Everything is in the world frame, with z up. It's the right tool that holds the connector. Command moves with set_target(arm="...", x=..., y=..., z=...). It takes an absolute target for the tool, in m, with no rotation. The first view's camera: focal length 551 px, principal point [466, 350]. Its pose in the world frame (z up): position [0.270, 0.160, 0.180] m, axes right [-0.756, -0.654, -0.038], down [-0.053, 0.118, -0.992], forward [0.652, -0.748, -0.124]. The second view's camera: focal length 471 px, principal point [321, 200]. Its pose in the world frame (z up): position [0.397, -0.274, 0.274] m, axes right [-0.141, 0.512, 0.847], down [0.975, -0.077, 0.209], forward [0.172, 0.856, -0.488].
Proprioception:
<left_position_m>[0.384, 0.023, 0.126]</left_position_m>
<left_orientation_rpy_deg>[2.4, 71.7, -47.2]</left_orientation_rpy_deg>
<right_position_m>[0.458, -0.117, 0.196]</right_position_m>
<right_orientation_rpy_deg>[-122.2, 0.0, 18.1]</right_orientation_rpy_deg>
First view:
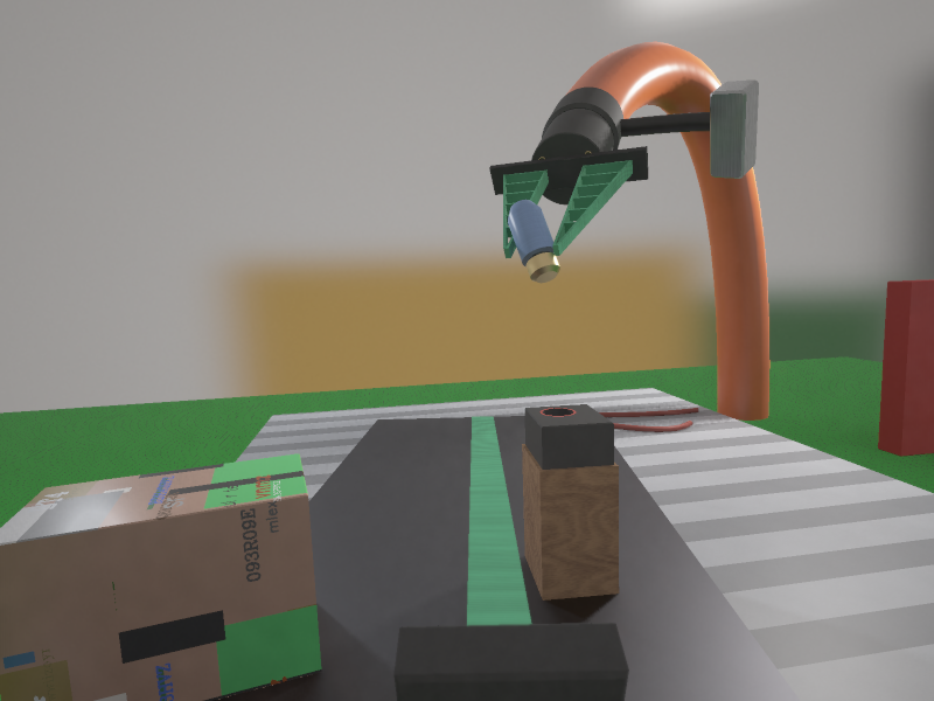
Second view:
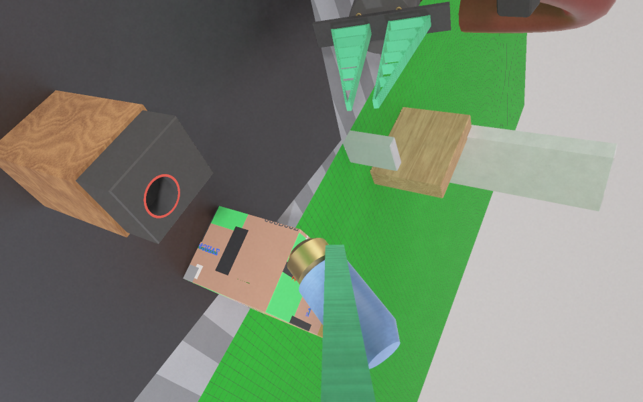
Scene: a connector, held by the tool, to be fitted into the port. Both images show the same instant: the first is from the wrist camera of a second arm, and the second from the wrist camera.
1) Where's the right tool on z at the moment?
0.196 m

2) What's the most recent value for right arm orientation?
[-122.2, 0.0, 18.1]

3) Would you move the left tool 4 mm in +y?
set_target(arm="left", x=0.384, y=0.027, z=0.126)
